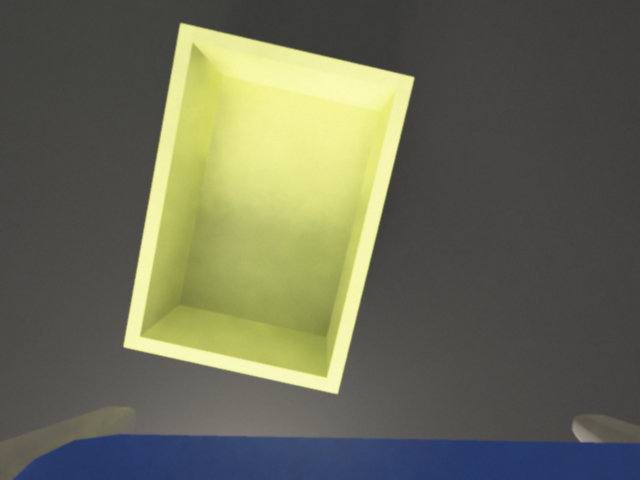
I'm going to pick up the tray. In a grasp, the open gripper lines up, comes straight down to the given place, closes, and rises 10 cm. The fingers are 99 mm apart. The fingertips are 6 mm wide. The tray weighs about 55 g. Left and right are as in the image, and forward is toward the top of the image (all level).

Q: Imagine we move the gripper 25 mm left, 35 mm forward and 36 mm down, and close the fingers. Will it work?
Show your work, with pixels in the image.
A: Open fingertips: (100, 244) and (429, 248)
Their height above the table: 33 mm
Way in: clear.
The fingers overlap it by 6 mm from their tips.
Width at the pads: 66 mm
Once gripped, the pads press on it about 10° from head-on.
Weight: about 55 g
Center of mass: (272, 212), 9 mm horizontally from the middle of where it's gripped
The pads can hold that.
Answer: Yes

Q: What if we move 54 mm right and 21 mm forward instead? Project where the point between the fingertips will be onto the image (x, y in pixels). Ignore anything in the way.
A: (600, 332)

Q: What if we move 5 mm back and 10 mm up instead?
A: (356, 468)

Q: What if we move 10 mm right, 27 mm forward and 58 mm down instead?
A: (370, 260)
